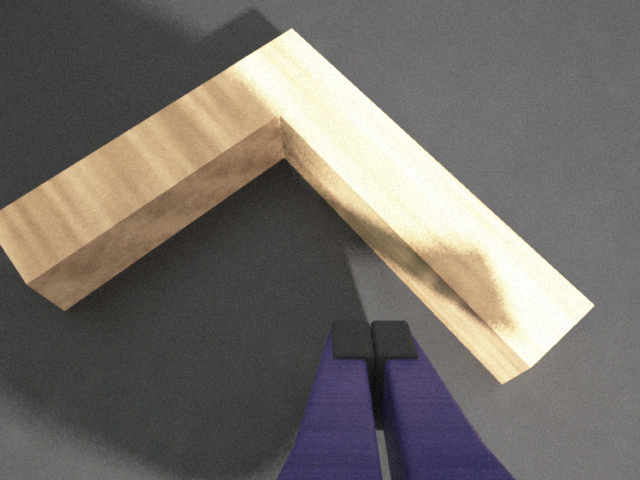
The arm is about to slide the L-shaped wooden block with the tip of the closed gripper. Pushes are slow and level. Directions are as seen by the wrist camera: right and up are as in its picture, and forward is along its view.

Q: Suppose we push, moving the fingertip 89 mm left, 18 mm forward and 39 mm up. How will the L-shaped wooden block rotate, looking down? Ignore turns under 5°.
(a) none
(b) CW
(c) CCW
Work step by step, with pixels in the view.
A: The push goes from (368, 355) to (7, 183).
In the view, it goes mostly left.
The center of mass is at (291, 190). Projected to the push's height, it's at (291, 184).
The push's line passes below the center of mass.
Pushing left, below the center of mass, turns it clockwise.
Answer: b
